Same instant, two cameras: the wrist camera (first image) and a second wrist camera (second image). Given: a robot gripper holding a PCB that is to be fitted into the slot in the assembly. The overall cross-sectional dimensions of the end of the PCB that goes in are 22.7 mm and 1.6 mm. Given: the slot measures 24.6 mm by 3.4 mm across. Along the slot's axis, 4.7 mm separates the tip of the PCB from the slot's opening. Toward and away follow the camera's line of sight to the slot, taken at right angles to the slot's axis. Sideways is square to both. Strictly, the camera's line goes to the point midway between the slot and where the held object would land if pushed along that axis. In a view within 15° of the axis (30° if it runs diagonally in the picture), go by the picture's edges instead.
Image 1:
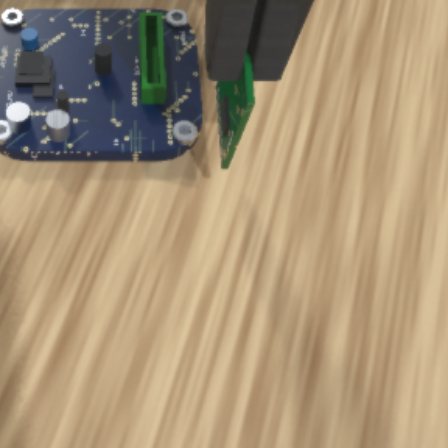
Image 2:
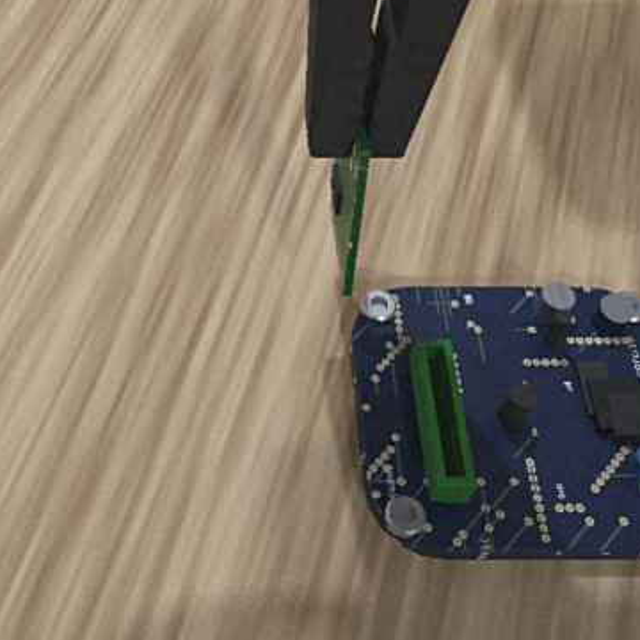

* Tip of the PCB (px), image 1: (221,127)
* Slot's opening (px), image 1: (152,48)
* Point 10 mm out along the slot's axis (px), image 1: (154,23)
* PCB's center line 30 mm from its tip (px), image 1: (243,66)
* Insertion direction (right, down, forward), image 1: [0.00, 0.60, 0.80]
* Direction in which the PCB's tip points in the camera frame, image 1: [-0.03, 0.46, 0.89]
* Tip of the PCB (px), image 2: (340,250)
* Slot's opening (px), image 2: (445,409)
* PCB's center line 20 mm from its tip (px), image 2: (349,171)
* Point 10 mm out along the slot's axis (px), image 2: (457,383)
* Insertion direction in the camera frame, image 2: [0.00, 0.60, 0.80]
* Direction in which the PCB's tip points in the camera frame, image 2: [0.03, 0.73, 0.69]
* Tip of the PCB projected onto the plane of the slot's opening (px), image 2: (337,263)
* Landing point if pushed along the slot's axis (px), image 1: (219,137)

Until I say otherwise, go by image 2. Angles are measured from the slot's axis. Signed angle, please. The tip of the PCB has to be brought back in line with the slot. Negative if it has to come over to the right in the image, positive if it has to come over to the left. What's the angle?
5°

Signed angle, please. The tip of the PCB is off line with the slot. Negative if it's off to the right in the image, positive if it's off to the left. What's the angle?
-5°

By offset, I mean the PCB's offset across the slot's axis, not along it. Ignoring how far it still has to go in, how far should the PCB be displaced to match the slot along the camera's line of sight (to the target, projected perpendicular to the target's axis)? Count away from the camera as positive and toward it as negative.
-22 mm

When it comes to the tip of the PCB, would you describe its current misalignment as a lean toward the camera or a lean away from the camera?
Toward

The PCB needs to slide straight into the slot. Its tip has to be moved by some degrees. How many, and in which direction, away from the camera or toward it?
8 degrees, away from the camera.
